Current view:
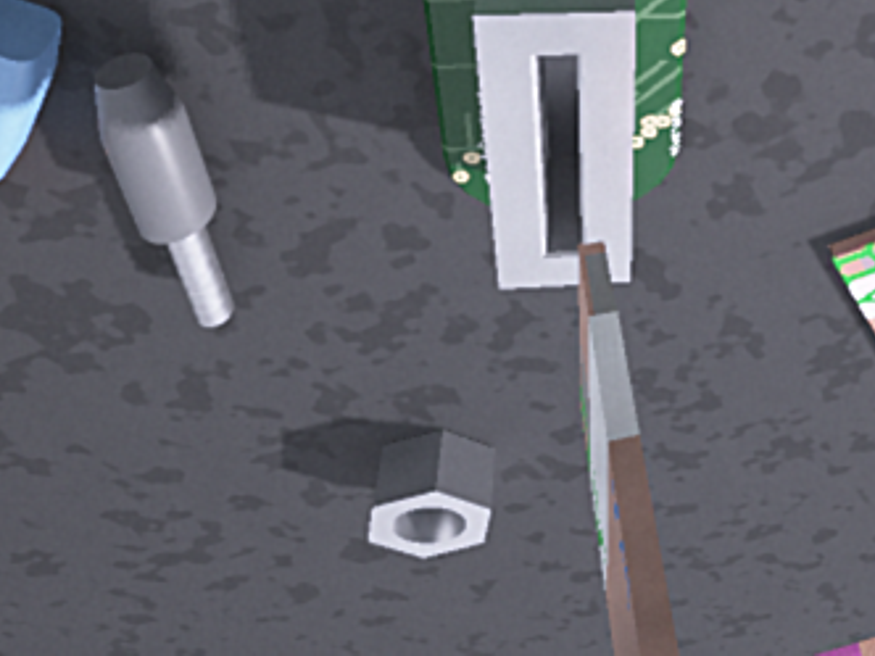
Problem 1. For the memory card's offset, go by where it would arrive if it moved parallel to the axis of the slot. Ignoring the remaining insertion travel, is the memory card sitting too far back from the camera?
Yes.
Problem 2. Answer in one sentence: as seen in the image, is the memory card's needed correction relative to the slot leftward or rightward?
Its needed correction is leftward.
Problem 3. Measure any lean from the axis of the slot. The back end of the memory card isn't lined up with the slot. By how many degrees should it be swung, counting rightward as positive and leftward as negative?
-8°
